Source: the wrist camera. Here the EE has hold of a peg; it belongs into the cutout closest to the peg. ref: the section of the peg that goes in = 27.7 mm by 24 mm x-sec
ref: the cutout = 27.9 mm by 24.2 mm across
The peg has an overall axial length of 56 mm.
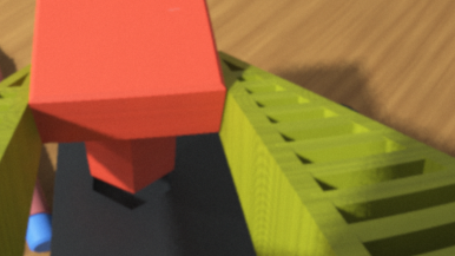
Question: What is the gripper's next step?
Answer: Twist the peg 3° clockwise, as seen from its back end. Then guide it straight in.
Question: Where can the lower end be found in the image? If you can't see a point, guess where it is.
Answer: (131, 151)
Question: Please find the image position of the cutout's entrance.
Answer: (131, 170)
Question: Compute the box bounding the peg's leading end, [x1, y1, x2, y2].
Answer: [90, 115, 173, 191]
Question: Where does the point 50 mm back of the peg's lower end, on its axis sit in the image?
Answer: (123, 40)
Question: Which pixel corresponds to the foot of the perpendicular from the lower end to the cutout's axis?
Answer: (131, 151)
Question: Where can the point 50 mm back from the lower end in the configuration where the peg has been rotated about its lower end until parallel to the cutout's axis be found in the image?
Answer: (130, 37)
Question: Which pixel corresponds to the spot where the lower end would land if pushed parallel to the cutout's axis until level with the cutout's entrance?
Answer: (131, 170)
